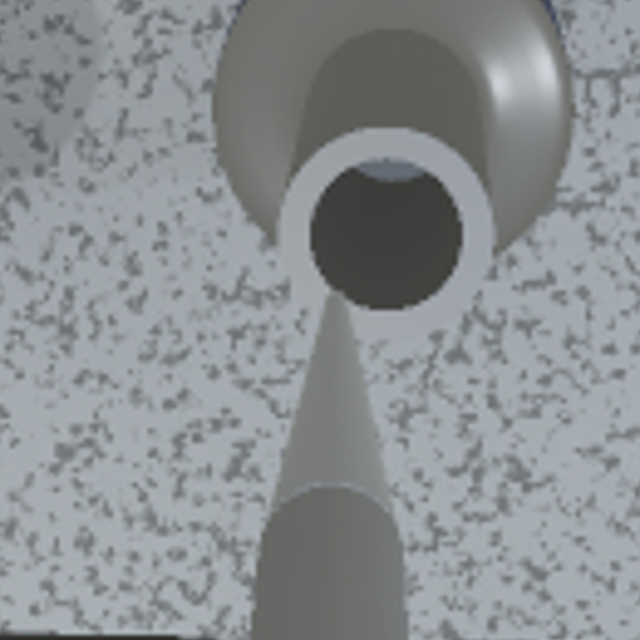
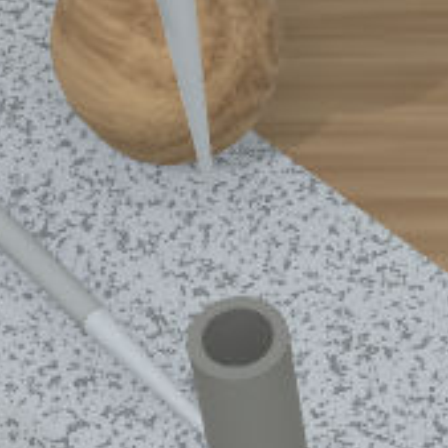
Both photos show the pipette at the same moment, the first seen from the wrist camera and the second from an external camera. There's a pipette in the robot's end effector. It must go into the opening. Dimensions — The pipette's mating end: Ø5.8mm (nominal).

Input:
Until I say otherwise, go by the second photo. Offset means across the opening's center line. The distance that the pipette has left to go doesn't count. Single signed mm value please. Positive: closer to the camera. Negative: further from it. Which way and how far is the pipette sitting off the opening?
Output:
-3
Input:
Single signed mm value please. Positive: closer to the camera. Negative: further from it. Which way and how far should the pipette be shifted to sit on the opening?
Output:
3
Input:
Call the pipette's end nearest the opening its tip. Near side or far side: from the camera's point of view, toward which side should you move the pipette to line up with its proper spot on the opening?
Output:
Near side
